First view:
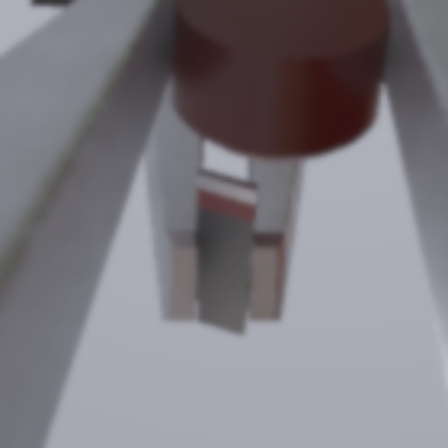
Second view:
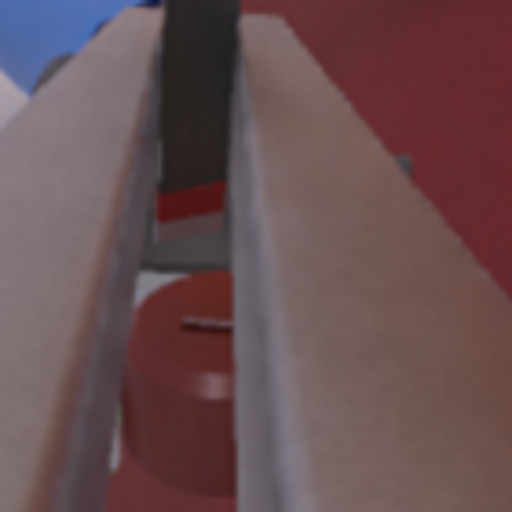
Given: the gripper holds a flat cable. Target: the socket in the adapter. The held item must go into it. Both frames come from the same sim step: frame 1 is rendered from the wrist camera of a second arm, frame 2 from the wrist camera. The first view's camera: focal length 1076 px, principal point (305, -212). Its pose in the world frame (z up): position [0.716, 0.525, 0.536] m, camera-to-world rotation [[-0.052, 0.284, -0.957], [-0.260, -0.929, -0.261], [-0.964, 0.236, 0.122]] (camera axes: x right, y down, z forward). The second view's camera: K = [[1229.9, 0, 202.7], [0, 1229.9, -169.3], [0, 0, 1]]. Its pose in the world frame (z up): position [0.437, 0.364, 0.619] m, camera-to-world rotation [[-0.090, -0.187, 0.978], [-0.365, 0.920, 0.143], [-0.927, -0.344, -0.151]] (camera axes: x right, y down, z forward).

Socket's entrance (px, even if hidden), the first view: (267, 97)
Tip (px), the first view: (227, 179)
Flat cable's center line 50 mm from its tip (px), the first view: (221, 315)
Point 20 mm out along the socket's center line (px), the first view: (256, 219)
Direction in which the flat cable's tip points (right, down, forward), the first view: [0.07, -0.72, -0.69]
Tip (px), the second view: (188, 232)
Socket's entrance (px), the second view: (220, 327)
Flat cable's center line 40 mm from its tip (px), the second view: (201, 18)
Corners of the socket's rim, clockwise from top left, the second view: (184, 319), (258, 325), (257, 336), (181, 329)
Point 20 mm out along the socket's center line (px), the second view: (223, 190)
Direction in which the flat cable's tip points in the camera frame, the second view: [-0.04, 0.79, 0.61]
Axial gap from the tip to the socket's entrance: 0.0146 m
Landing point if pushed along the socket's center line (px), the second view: (187, 333)
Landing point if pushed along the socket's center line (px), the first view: (235, 89)

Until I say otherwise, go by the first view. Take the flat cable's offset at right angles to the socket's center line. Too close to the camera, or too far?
Too far.

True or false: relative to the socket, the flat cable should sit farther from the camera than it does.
False

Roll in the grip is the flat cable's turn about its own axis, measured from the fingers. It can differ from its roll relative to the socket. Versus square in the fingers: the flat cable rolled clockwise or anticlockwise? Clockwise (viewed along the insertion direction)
Anticlockwise

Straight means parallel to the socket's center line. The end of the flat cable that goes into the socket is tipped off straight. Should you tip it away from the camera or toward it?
away

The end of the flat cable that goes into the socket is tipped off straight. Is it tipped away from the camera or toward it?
toward

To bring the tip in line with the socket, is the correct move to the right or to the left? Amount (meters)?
Right, 0.0045 m

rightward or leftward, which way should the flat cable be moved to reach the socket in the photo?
rightward

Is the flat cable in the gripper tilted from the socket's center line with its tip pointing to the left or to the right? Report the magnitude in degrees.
Left, 1°

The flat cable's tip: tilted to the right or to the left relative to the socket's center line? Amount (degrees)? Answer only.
Left, 1°

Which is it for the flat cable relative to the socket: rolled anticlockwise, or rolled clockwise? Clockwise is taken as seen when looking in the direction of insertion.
Anticlockwise

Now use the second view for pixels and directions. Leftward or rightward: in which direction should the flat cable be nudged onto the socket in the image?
Rightward

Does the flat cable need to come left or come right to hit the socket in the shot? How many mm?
Right, 4.5 mm
